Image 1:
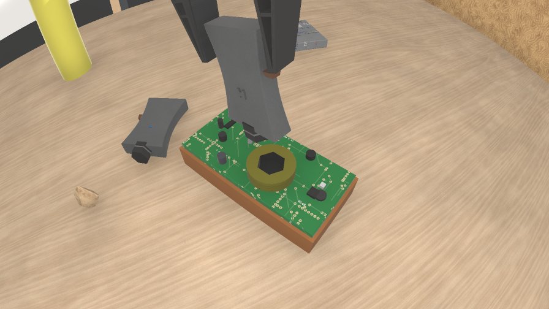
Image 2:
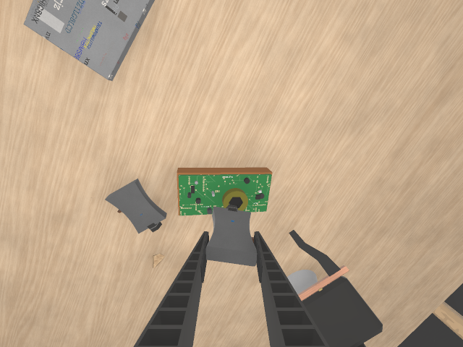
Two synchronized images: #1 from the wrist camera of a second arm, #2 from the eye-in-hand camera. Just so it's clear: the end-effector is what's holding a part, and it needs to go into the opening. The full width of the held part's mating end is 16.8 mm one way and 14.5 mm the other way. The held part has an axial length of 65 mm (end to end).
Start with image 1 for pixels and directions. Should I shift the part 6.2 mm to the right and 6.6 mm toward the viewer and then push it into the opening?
Not yet. Swing the part's tail end 8 degrees to the right and 8 degrees toward the viewer, pivoting on its leading end. Turn it 7 degrees anticlockwise, as seen from its tail end. Then make that move, and guide it straight in.
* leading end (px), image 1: (260, 133)
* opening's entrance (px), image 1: (271, 162)
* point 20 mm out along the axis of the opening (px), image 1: (271, 140)
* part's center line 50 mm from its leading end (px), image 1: (242, 52)
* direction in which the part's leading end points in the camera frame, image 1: [0.13, 0.72, 0.68]
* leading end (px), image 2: (231, 210)
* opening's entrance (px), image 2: (235, 202)
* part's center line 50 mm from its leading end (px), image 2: (231, 242)
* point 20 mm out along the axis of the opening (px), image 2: (239, 211)
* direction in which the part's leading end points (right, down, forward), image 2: [0.00, -0.34, 0.94]
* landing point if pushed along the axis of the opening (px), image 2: (228, 202)
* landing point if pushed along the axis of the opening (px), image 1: (261, 154)

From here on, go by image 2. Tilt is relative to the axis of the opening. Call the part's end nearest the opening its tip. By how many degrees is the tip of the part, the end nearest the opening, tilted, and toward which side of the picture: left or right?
10° to the right
